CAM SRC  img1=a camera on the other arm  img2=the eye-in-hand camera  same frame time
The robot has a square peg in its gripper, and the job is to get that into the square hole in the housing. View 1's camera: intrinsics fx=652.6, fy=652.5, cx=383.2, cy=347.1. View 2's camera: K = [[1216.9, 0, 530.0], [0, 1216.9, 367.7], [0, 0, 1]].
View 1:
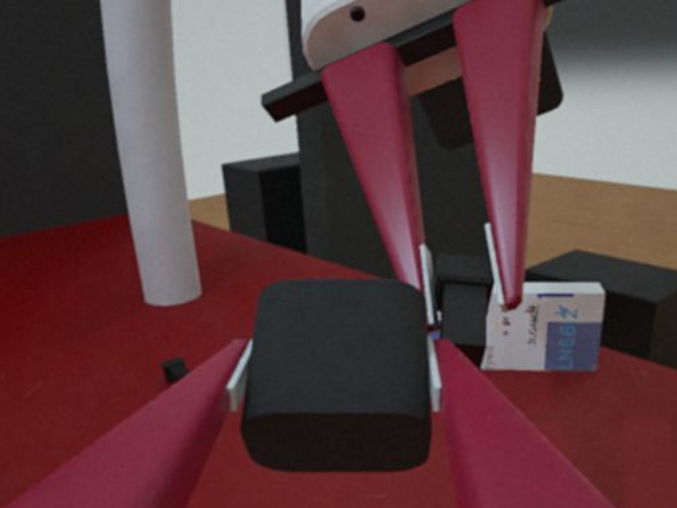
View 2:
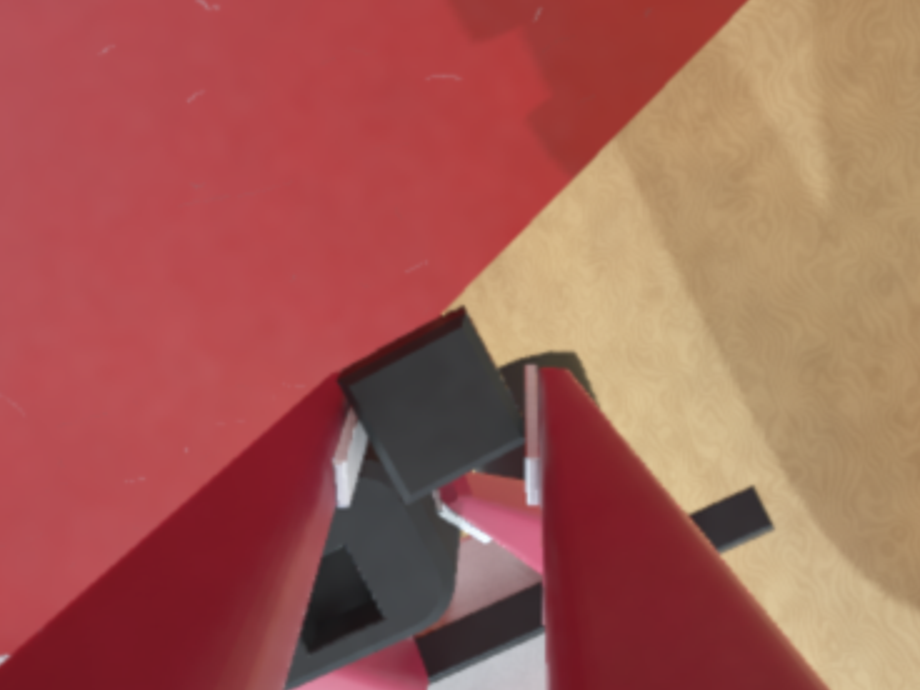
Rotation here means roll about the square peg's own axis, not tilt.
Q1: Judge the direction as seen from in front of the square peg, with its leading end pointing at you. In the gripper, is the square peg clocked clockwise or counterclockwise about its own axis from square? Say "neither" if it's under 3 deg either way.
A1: Clockwise

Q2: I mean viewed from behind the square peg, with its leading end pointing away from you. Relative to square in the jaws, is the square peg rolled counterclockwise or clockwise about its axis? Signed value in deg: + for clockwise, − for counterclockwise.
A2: -27

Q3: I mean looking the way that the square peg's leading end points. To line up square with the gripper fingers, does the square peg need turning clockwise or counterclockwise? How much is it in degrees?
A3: Clockwise, 27 deg

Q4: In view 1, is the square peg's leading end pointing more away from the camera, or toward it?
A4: Toward
